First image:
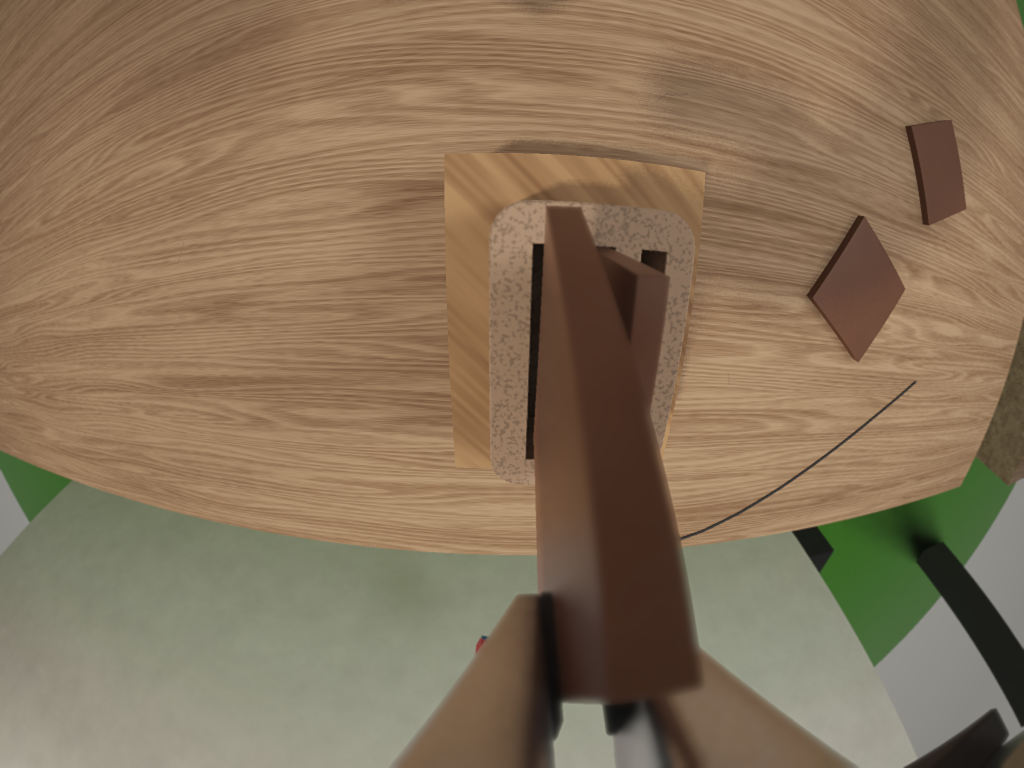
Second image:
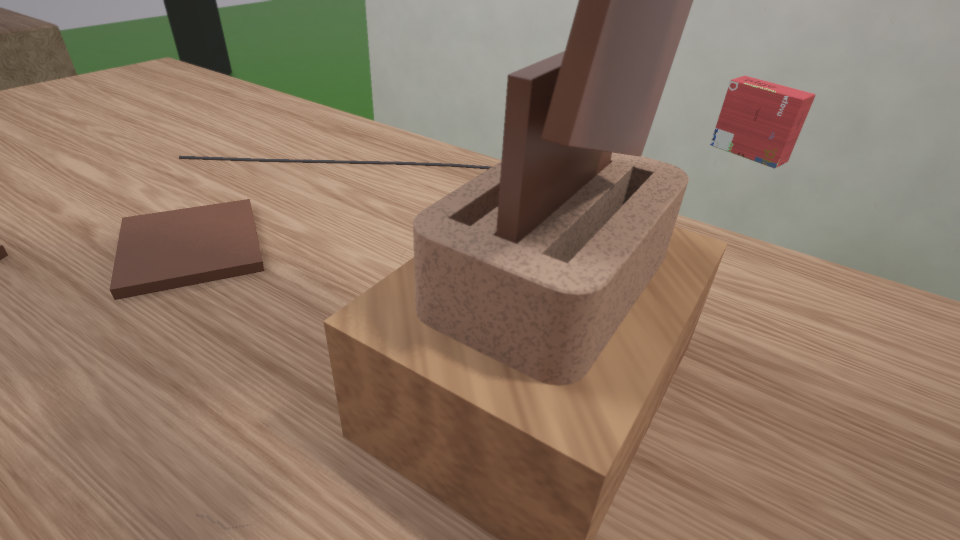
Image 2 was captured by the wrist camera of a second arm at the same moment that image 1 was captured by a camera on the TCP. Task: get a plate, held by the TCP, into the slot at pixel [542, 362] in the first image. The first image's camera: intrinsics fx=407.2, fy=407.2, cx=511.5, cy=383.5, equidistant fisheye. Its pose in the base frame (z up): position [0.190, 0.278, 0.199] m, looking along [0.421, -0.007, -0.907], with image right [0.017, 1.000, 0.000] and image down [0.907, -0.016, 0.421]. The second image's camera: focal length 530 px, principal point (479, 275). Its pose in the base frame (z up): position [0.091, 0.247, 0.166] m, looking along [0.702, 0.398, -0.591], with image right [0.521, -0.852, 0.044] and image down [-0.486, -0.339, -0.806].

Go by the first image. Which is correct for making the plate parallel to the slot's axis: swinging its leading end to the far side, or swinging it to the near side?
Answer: Far side

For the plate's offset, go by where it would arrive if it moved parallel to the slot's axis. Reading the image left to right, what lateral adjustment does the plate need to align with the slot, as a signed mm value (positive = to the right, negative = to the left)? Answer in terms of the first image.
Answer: -3.5 mm

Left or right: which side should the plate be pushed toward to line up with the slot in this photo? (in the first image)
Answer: left

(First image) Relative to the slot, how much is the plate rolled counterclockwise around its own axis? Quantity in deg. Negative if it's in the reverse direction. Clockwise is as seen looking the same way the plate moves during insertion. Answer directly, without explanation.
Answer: 1

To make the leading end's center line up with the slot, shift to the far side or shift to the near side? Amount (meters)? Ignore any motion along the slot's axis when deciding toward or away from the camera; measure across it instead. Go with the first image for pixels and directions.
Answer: 0.0126 m to the far side

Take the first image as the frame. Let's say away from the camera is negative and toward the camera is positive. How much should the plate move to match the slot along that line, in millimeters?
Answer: -12.6 mm
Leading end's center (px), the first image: (552, 346)
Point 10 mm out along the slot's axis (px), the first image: (544, 376)
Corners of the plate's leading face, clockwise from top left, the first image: (545, 205), (580, 206), (555, 436), (533, 436)
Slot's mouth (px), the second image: (605, 207)
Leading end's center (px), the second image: (601, 149)
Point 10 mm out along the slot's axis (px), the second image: (611, 176)
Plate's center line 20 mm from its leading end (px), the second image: (625, 70)
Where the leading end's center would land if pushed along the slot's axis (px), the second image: (586, 224)
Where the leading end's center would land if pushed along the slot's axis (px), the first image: (545, 319)

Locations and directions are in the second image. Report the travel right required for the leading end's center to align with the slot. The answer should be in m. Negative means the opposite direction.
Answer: 0.0043

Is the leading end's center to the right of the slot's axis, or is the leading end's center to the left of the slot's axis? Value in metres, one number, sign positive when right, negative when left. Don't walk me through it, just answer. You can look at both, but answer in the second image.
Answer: -0.0043
